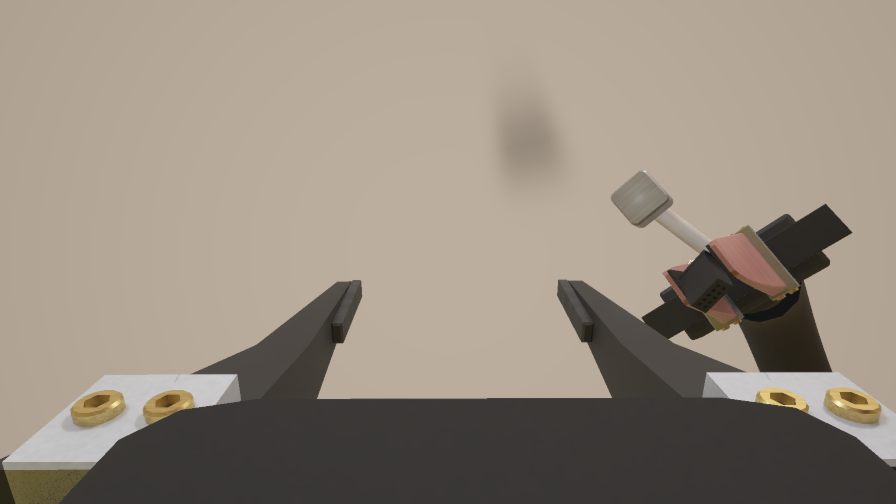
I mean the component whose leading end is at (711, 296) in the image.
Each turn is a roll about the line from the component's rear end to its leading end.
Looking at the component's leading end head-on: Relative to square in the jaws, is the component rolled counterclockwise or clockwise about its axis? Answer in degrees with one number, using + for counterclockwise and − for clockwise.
18.0

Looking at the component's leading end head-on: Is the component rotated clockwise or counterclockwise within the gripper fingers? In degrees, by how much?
18.0° counterclockwise
